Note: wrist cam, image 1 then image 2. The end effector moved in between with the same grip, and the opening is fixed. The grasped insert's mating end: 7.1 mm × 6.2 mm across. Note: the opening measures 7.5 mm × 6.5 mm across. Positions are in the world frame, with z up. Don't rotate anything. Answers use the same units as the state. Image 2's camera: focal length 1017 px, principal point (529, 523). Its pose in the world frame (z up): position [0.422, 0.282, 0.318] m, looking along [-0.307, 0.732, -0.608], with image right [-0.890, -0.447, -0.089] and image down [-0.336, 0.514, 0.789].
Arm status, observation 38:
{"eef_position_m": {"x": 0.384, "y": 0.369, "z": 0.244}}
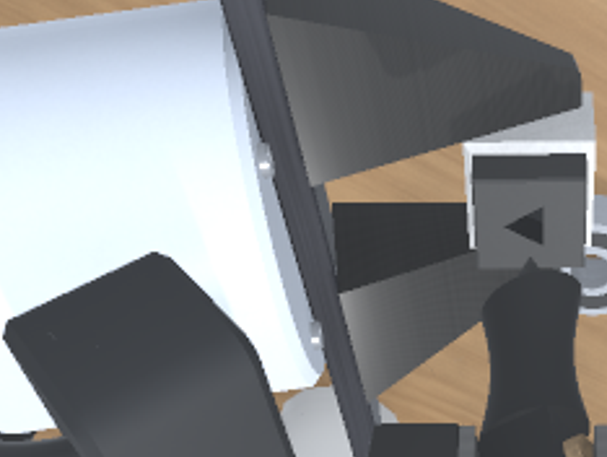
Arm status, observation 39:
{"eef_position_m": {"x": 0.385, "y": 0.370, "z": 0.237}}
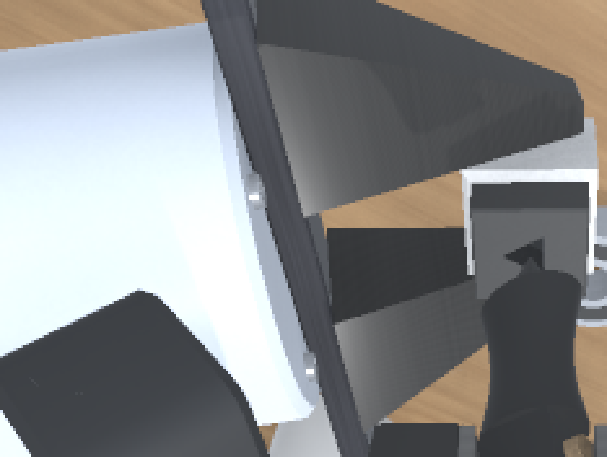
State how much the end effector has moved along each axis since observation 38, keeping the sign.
{"x": 0.001, "y": 0.001, "z": -0.007}
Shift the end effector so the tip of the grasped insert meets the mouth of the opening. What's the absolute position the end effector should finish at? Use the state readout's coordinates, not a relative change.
{"x": 0.384, "y": 0.375, "z": 0.226}
